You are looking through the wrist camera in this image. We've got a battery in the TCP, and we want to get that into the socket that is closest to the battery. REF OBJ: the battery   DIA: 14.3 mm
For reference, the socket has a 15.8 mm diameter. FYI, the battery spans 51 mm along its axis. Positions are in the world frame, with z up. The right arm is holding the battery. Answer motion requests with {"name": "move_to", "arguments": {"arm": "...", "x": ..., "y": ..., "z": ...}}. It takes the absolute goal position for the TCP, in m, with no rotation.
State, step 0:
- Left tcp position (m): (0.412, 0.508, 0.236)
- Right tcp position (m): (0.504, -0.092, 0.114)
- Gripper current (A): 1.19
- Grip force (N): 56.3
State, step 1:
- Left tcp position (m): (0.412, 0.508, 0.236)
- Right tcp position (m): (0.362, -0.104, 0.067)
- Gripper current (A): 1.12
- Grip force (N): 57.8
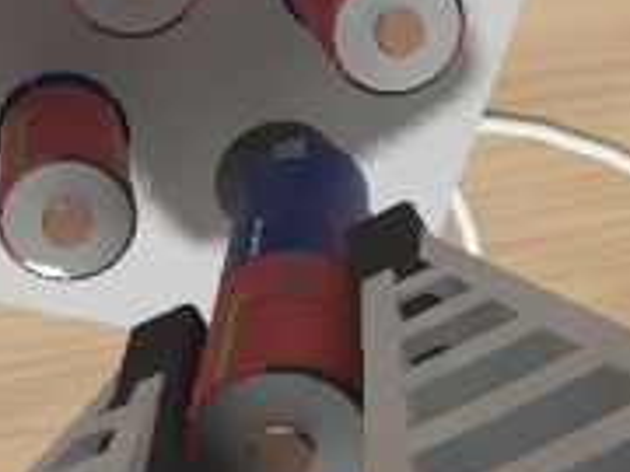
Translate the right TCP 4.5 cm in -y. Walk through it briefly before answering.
Now at (0.362, -0.104, 0.067)
Move by (0.000, -0.045, 0.000)
x: 0.362 + 0.000 = 0.362
y: -0.104 - 0.045 = -0.149
z: 0.067 + 0.000 = 0.067
Answer: {"name": "move_to", "arguments": {"arm": "right", "x": 0.362, "y": -0.149, "z": 0.067}}
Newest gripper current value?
1.12 A
